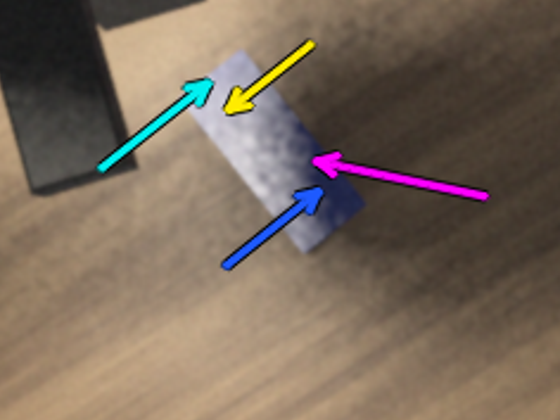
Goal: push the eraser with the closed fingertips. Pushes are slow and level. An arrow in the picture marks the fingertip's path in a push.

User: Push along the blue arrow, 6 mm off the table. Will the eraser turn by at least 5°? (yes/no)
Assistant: yes
